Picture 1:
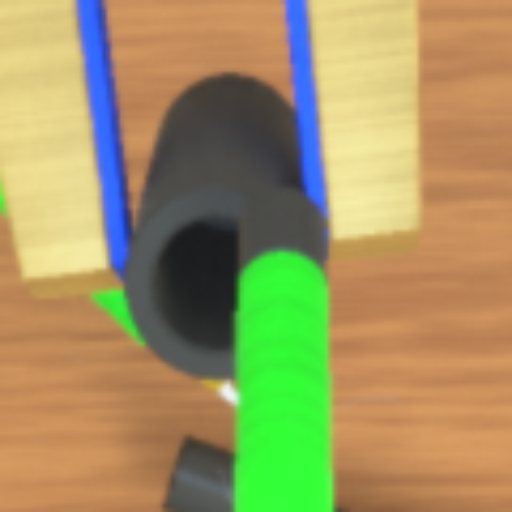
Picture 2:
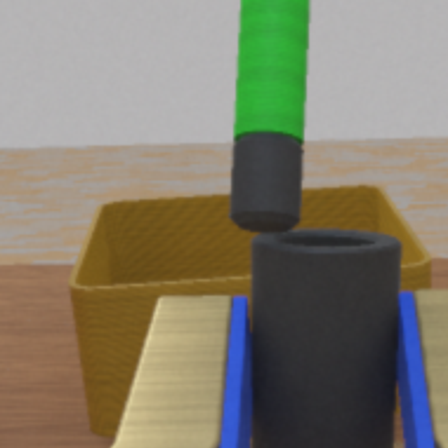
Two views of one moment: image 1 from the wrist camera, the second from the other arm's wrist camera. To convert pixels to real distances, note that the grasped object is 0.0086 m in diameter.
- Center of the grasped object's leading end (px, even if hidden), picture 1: (282, 220)
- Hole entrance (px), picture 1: (216, 287)
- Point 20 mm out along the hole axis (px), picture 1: (207, 354)
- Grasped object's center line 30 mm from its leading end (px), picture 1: (283, 433)
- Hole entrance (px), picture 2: (326, 238)
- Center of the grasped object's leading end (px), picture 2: (264, 227)
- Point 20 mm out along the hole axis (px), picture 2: (329, 76)
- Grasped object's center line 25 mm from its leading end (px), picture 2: (274, 29)
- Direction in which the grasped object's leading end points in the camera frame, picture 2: [-0.04, 0.99, -0.10]
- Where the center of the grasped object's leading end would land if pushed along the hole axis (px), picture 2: (264, 244)
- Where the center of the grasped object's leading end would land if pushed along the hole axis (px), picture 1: (282, 214)

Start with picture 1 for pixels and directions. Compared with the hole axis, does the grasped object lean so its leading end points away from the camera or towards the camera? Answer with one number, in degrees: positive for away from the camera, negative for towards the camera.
-20

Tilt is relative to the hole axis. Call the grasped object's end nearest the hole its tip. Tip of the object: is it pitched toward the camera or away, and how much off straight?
Toward, 20°

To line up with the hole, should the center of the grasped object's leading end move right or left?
Left

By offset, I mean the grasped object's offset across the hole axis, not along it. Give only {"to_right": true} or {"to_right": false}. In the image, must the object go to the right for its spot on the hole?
{"to_right": false}

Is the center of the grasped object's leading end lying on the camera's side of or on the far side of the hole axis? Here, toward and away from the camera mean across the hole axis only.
Camera's side

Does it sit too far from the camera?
No.

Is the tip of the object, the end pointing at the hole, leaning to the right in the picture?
No

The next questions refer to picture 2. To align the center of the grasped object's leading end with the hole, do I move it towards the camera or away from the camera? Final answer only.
Away

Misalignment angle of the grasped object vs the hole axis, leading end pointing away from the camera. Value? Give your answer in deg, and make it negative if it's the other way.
-20
